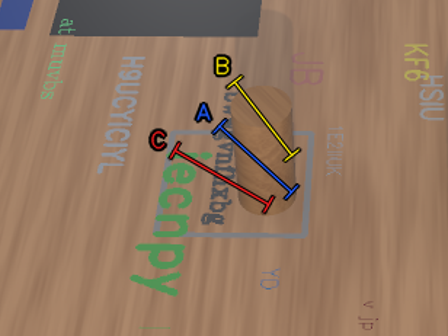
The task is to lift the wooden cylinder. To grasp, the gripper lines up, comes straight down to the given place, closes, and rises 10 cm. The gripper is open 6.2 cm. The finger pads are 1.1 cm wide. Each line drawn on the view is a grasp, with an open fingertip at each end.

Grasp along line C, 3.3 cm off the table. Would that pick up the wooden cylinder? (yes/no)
no
